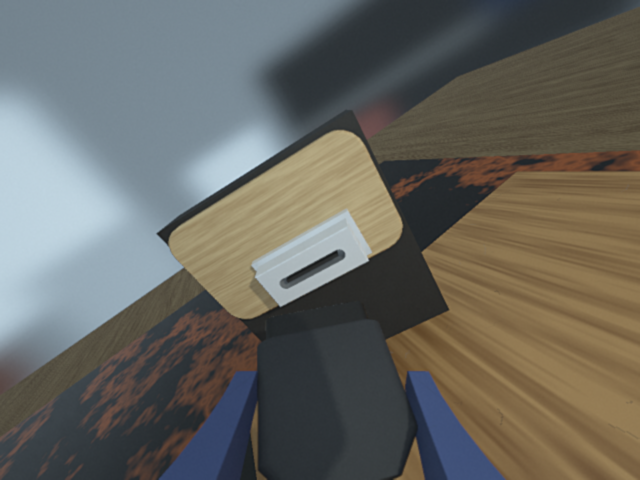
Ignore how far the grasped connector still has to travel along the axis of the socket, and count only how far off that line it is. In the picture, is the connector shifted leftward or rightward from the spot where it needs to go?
It's shifted rightward.
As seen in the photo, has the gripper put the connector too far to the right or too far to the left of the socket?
It has put it too far to the right.
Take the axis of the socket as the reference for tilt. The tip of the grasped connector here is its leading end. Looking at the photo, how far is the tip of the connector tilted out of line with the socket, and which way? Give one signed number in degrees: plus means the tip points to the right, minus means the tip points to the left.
-9°
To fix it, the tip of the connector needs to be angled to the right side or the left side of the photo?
It needs to be angled to the right side.
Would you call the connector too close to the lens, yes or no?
Yes
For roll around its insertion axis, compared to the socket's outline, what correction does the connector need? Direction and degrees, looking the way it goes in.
Counterclockwise 27°
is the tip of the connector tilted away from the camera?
no
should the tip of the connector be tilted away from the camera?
yes
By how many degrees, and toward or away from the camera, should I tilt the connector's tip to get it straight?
15 degrees, away from the camera.
